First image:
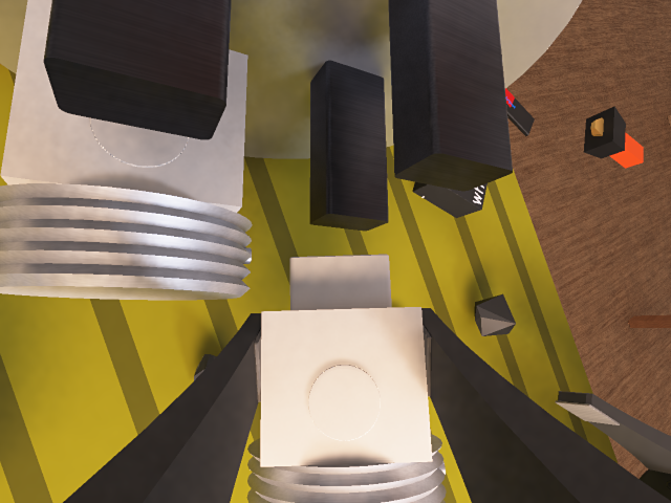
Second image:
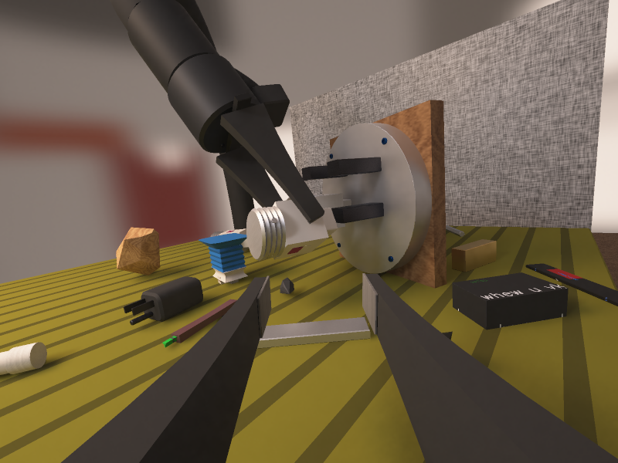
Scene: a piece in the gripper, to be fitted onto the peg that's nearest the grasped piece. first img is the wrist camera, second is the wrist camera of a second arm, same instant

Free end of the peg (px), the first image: (349, 223)
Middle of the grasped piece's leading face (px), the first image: (339, 261)
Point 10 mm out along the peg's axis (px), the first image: (349, 254)
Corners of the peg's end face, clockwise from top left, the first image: (308, 224), (328, 213), (390, 221), (366, 231)
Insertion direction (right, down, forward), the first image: [-0.01, -0.98, 0.18]
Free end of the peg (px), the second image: (337, 215)
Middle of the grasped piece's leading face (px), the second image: (327, 223)
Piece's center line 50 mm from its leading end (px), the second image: (278, 231)
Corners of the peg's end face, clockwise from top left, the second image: (330, 208), (342, 208), (343, 223), (332, 222)
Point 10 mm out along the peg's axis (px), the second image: (328, 217)
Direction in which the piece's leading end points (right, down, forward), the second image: [0.88, -0.15, 0.45]
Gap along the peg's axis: 11.2 mm
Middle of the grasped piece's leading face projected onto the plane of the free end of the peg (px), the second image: (337, 222)
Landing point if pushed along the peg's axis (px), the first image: (338, 227)
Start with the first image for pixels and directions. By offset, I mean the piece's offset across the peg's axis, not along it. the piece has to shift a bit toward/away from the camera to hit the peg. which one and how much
toward, 5.6 mm
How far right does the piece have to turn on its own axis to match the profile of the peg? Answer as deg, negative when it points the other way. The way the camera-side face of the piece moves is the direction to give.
+27
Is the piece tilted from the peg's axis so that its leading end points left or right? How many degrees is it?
Left, 1°
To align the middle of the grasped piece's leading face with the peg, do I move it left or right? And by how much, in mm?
Right, 3.2 mm
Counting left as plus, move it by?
-3.2 mm
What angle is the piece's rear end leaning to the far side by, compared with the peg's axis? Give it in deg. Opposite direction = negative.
-1
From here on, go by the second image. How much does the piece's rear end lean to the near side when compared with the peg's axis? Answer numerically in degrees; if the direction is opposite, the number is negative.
+1
